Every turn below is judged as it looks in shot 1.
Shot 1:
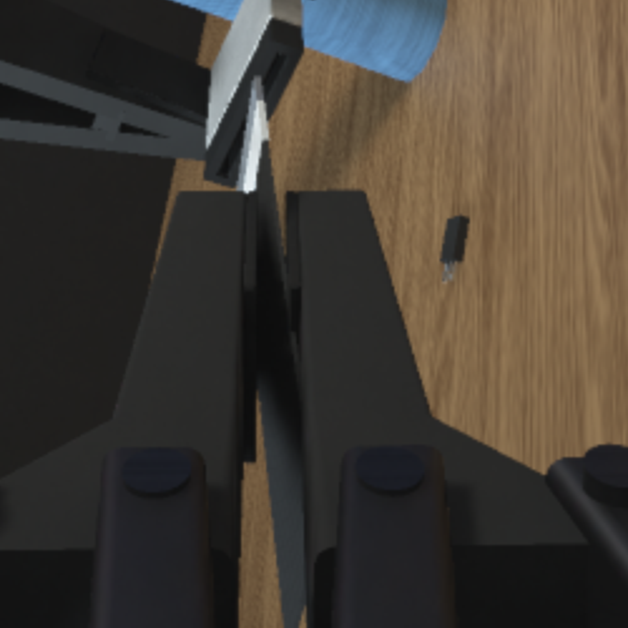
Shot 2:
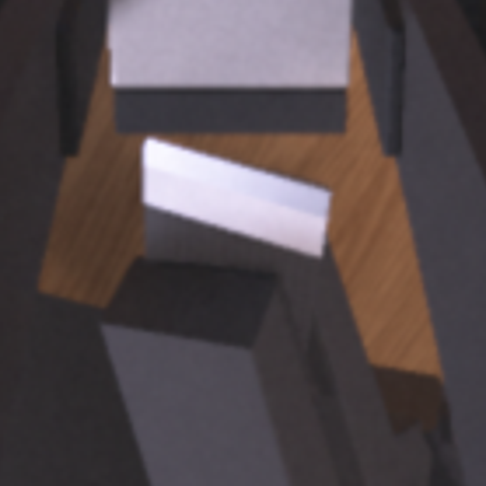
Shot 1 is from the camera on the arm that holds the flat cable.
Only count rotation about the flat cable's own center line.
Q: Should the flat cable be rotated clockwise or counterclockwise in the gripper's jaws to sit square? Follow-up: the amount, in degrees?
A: 6.8 degrees counterclockwise
